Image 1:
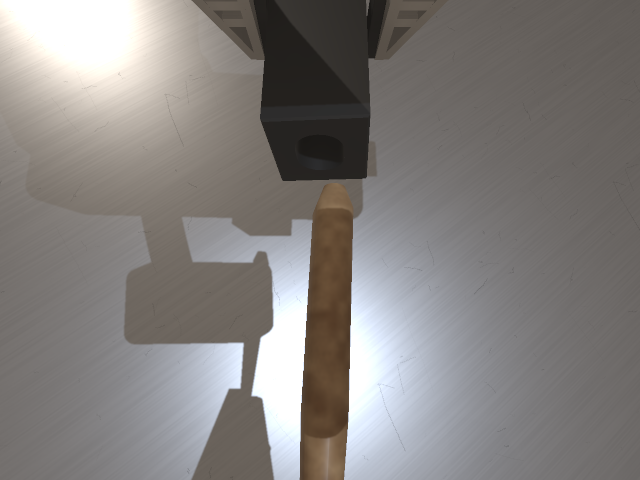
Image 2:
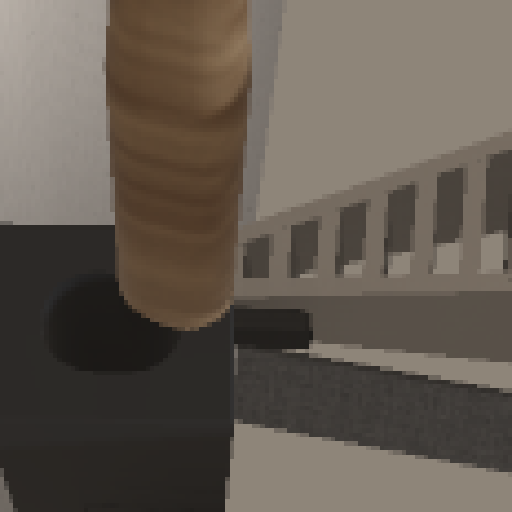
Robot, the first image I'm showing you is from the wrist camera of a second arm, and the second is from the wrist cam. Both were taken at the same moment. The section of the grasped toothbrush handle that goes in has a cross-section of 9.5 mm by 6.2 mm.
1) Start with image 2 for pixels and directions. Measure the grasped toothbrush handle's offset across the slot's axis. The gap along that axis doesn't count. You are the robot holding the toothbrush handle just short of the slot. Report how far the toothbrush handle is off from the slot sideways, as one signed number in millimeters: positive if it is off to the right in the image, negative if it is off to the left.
+6 mm
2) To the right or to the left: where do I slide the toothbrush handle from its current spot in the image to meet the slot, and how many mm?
To the left, 6 mm
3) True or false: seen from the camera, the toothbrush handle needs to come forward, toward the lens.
False
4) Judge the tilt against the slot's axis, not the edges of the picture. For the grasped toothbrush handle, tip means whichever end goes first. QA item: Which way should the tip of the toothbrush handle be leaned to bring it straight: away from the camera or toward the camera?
The tip should be leaned 2° away from the camera.
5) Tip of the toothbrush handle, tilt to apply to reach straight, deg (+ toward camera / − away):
-2°
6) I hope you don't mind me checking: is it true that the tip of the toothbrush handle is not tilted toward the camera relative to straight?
No
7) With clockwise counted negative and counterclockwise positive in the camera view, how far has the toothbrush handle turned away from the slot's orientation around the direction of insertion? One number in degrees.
-15°
